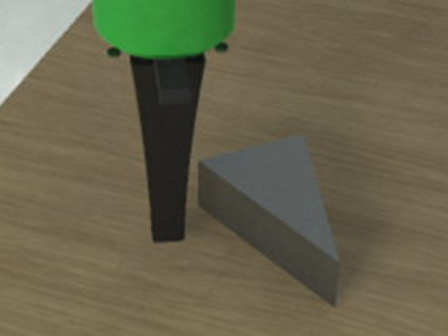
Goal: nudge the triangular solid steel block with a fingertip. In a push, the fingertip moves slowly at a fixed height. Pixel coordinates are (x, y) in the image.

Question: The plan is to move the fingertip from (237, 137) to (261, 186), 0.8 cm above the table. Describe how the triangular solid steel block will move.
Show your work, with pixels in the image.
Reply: In the image, it goes mostly down.
The center of mass is at (277, 206). Projected to the push's height, it's at (277, 214).
The push's line passes through the center of mass.
Pushing down, through the center of mass, slides it with almost no turn.
Answer: It slides along with almost no turn.
